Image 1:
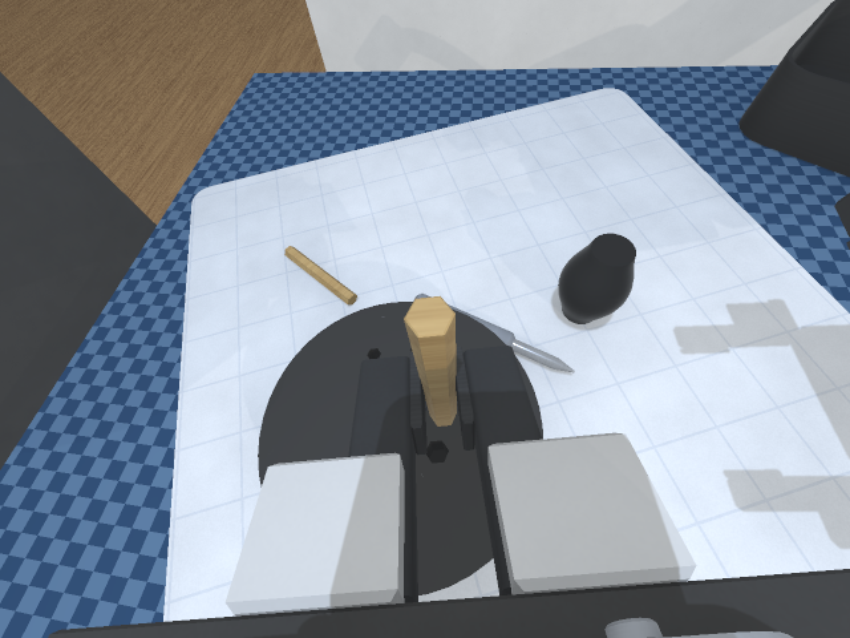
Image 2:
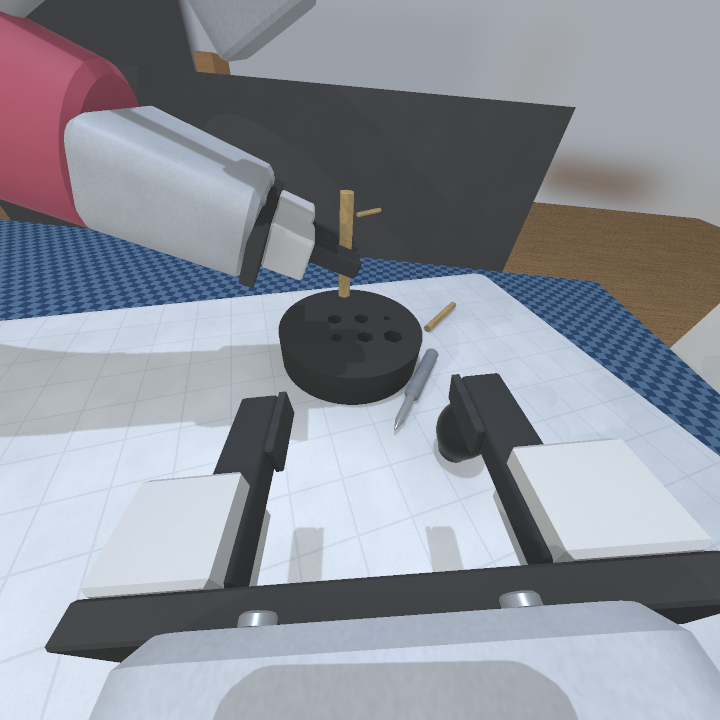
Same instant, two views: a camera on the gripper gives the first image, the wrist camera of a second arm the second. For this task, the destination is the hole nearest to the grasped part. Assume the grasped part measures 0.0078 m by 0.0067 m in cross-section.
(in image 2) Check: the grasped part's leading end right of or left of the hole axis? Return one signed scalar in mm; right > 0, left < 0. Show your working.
Tip at (343, 294), hole at (336, 337)
Gap along the axis ≈ 38.6 mm
Pushed straight in, it lands at (342, 341)
Its miss has a component of 5.7 px right
Scale that way ≈ 1.36 px/mm
Offset = 5.7 / 1.36 = 4.2 mm
=> 4.2

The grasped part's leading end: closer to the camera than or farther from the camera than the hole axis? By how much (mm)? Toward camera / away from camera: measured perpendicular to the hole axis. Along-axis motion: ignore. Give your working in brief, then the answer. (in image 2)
Tip at (343, 294), hole at (336, 337)
Gap along the axis ≈ 38.6 mm
Pushed straight in, it lands at (342, 341)
Its miss has a component of 3.3 px closer to the camera
Scale that way ≈ 0.87 px/mm
Offset = 3.3 / 0.87 = 3.8 mm
=> closer, 3.8 mm

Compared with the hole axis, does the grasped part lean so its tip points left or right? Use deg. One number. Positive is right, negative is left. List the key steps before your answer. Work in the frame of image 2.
Tip at (343, 294)
50 mm back along its center line: (346, 209)
If it were straight, that would be at (346, 209)
The difference has a component of 0.1 px left
At about 1.95 px/mm, that's 0.1 / 1.95 = 0.1 mm
Its rear end leans asin(0.1 / 50) = 0° that way
=> 0
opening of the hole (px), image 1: (437, 451)
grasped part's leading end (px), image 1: (443, 414)
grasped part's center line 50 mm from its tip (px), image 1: (432, 338)
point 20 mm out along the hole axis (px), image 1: (434, 441)
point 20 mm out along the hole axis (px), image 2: (337, 315)
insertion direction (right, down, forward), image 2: [-0.07, 0.72, 0.69]
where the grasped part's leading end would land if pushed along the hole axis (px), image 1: (446, 440)

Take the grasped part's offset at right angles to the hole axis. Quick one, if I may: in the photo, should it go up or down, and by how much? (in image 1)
Down, 4.2 mm
